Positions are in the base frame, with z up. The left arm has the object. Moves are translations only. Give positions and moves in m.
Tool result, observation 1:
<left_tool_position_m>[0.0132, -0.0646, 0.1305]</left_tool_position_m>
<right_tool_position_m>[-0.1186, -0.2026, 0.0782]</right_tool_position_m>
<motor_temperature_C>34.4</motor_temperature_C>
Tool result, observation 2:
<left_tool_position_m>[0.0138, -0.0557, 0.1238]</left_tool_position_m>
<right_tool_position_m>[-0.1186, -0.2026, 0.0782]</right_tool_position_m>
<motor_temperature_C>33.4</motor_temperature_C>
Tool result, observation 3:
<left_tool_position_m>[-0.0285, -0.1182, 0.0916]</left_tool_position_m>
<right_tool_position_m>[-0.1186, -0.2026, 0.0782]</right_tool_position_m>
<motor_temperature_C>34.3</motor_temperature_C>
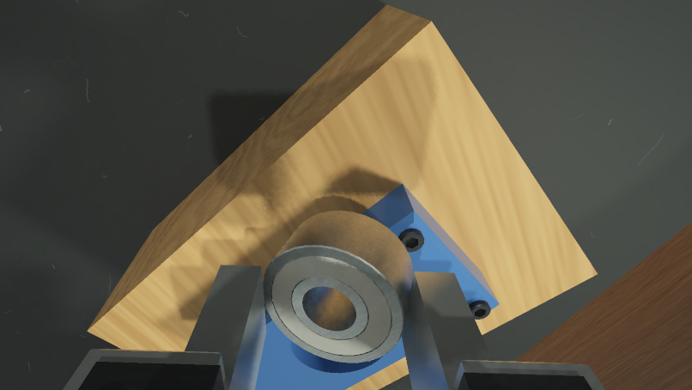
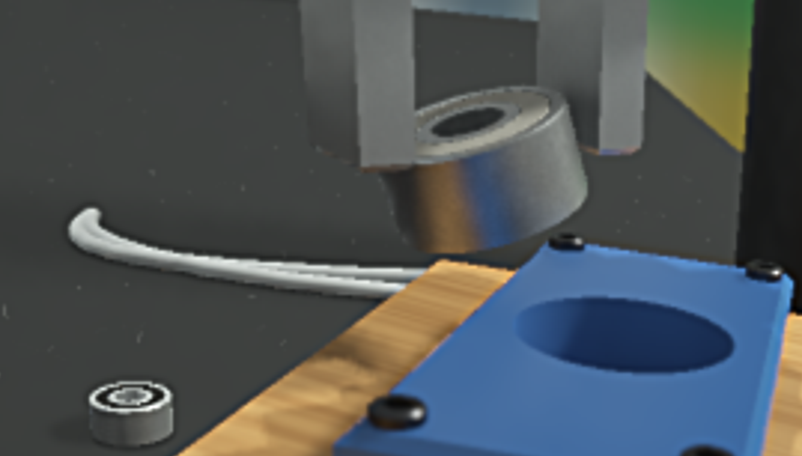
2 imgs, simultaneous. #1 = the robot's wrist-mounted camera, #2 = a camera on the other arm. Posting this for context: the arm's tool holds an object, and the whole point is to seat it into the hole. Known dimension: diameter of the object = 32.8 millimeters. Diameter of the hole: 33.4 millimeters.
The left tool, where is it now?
[-0.0285, -0.1182, 0.0916]

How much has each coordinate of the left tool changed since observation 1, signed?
[-0.0417, -0.0536, -0.0389]

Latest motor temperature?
34.3 C
